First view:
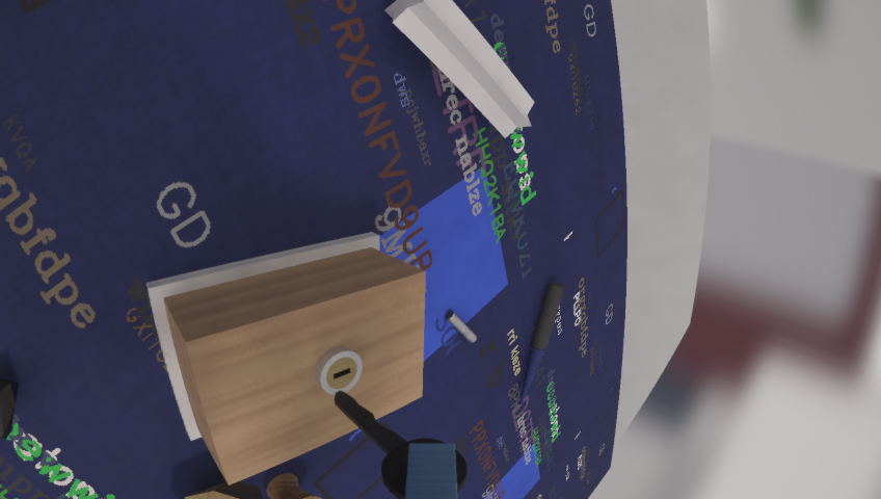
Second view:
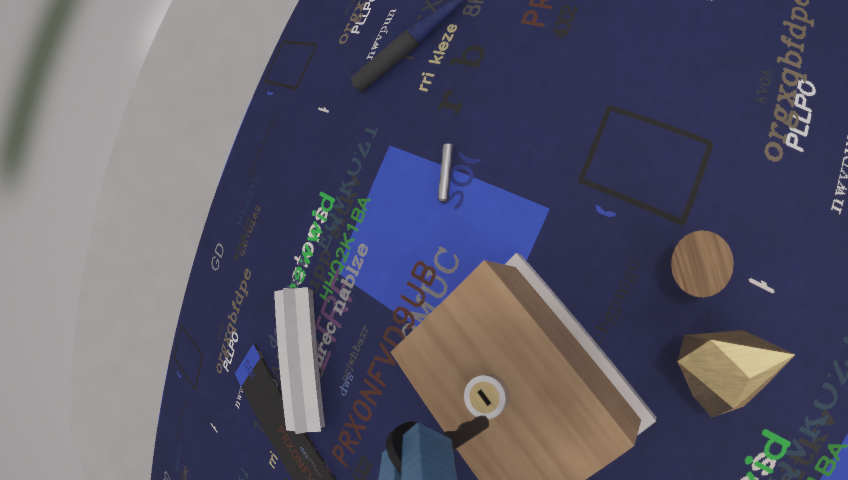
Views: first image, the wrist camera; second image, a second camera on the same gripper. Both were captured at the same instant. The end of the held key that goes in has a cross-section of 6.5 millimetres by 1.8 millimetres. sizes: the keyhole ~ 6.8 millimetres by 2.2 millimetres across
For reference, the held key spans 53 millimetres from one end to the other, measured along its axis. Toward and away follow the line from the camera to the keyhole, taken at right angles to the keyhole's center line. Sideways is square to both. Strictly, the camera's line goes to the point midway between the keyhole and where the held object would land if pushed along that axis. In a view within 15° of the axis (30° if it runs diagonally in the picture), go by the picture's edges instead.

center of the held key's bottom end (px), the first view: [338, 393]
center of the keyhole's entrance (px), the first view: [342, 373]
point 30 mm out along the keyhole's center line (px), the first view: [396, 418]
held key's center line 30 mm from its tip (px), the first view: [395, 445]
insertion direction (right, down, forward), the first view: [-0.69, -0.26, 0.68]
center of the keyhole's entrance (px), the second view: [484, 397]
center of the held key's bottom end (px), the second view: [485, 418]
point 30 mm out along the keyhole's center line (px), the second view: [445, 415]
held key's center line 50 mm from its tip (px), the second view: [406, 464]
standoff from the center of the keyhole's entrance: 9 mm
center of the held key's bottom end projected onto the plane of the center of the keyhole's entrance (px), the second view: [495, 413]
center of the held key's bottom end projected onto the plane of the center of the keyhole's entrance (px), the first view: [323, 380]
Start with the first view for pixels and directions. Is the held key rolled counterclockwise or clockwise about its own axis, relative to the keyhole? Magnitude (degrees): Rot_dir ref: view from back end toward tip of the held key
counterclockwise, 3.0 deg
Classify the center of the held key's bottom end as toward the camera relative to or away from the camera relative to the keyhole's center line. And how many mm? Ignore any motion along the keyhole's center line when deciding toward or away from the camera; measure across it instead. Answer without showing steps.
toward, 4 mm
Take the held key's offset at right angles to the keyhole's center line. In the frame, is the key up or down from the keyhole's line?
It's down from the line in the frame.
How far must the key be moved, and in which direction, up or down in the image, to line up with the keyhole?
6 mm up
